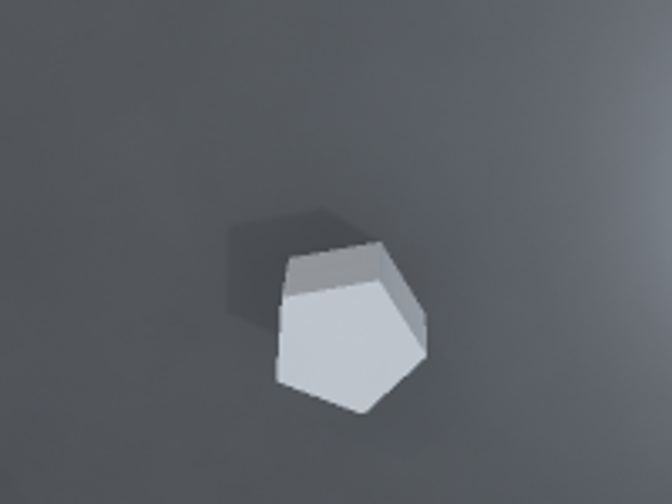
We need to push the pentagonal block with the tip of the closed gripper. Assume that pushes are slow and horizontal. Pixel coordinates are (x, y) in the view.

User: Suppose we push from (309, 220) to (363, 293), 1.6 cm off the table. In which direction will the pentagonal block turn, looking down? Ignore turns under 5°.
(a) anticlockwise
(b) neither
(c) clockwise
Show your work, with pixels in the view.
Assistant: In the view, it goes mostly down.
The center of mass is at (347, 326). Projected to the push's height, it's at (346, 335).
The push's line passes right of the center of mass.
Pushing down, right of the center of mass, turns it clockwise.
Answer: c
